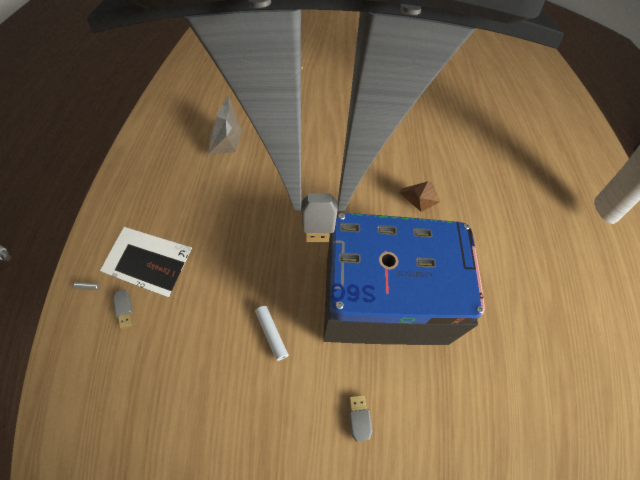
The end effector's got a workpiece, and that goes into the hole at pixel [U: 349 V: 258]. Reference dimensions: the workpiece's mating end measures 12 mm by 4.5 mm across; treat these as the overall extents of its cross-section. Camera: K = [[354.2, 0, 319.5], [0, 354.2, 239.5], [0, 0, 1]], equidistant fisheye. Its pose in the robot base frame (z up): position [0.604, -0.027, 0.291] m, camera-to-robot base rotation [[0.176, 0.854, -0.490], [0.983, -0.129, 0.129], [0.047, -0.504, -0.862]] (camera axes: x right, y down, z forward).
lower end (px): [317, 238]
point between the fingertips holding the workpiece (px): [319, 207]
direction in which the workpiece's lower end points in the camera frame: [-0.04, 0.48, 0.87]
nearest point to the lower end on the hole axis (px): [361, 214]
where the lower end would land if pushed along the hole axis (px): [314, 279]

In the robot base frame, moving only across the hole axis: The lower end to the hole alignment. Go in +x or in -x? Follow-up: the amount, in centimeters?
1.20 cm -x

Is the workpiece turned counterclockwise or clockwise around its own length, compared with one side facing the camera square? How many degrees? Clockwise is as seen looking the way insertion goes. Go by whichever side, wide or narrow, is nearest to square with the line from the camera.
3° counterclockwise

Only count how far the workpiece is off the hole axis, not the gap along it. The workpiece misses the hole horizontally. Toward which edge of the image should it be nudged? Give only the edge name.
right

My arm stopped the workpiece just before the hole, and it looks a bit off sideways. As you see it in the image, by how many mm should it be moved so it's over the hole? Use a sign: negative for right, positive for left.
-21.2 mm

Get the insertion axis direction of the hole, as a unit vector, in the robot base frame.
[0.00, 0.00, -1.00]

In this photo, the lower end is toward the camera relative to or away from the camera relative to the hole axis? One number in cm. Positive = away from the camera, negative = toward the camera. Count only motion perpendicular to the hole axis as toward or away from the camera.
-2.05

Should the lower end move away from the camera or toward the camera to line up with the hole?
away

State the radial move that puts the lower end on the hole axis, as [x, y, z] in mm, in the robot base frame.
[-12.0, 27.0, 0.0]

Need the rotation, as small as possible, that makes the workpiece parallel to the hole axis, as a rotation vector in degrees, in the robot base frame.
[-1, -1, 0]

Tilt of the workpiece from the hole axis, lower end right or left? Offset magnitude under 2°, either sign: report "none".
none
